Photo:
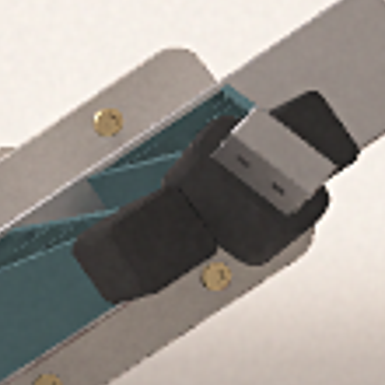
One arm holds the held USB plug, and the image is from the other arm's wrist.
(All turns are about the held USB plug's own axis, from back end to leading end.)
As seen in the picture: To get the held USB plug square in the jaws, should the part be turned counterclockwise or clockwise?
Clockwise

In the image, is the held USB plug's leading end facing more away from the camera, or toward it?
Toward
